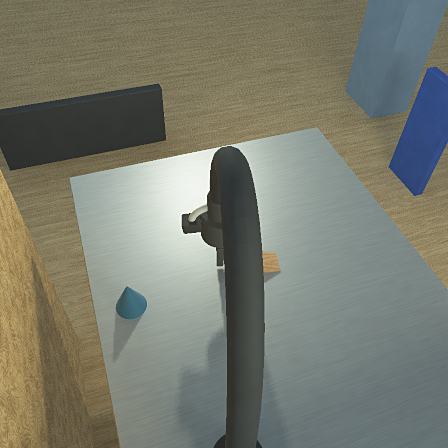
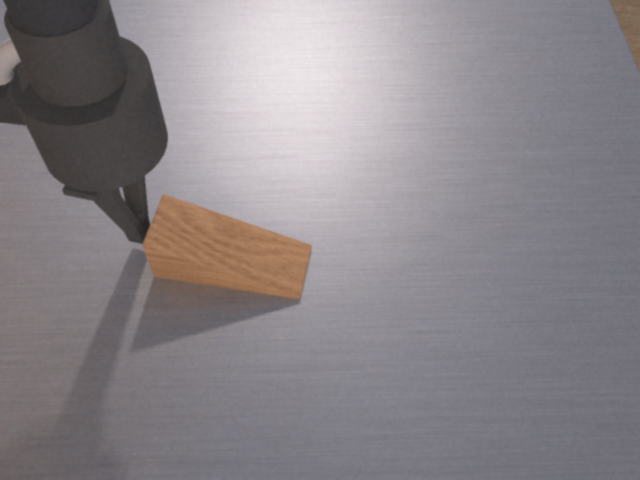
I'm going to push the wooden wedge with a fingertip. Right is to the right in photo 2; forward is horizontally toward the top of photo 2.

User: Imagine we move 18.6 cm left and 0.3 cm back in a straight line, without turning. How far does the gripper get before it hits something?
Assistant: All the way
